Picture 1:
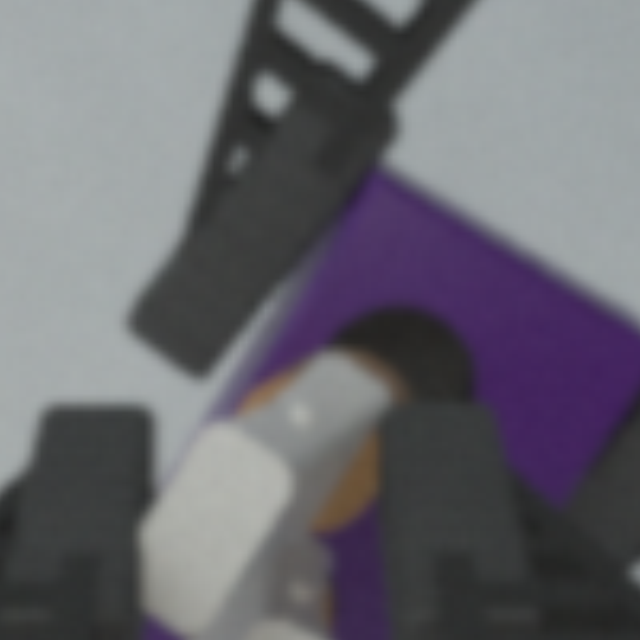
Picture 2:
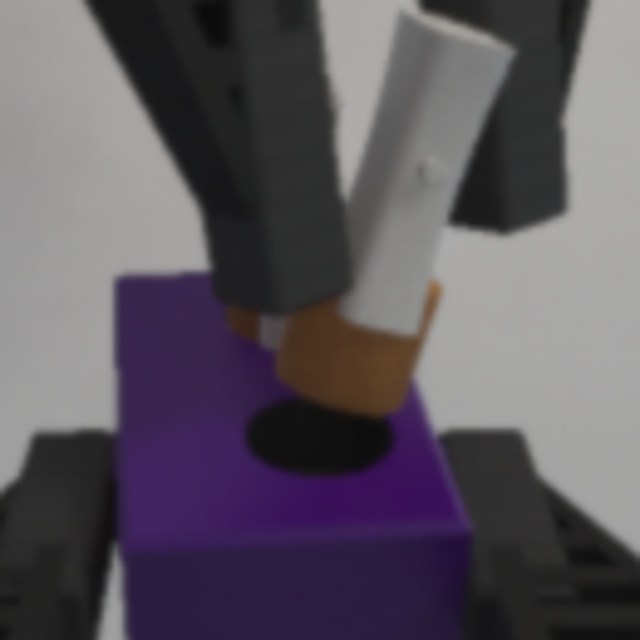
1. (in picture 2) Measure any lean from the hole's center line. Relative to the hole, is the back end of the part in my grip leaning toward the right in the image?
Yes

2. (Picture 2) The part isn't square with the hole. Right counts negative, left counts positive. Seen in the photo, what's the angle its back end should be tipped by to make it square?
15°

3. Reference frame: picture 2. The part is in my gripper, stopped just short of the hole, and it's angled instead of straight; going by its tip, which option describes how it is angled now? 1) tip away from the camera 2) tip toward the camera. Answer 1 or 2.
2

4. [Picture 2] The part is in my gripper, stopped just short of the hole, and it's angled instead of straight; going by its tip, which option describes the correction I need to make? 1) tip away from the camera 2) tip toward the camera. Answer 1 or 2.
1

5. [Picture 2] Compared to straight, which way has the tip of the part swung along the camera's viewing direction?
Toward the camera

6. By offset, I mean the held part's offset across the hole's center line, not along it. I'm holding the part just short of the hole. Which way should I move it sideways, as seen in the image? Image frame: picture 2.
Left.

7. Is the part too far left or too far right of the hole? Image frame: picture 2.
right

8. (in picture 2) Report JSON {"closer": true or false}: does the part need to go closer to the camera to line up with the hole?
{"closer": true}
